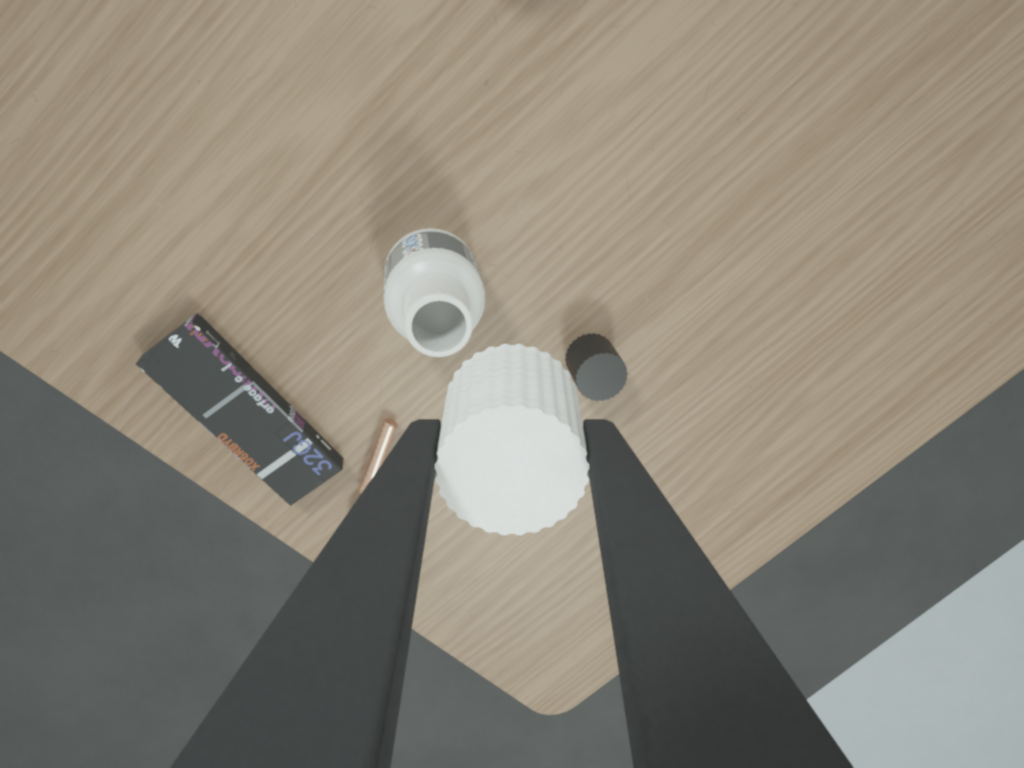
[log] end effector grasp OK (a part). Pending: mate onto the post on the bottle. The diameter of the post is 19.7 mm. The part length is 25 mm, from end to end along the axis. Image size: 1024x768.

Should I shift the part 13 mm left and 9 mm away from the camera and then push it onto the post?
Not yet. Swing the part's rear end 8 degrees right, pivoting on its leading end. Then make that move, and guide it straight on.
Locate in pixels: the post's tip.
(439, 326)
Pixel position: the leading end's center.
(512, 404)
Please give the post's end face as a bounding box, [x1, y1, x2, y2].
[405, 294, 472, 357]
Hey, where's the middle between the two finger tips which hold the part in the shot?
(511, 427)
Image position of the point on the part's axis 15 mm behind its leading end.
(512, 442)
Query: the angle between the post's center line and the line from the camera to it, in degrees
22 degrees
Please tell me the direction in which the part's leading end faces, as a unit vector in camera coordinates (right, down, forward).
[0.00, -0.45, 0.89]
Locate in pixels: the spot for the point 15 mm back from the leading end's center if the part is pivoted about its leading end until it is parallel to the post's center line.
(523, 441)
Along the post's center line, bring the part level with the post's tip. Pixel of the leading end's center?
(476, 289)
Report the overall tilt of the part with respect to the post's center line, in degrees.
8 degrees
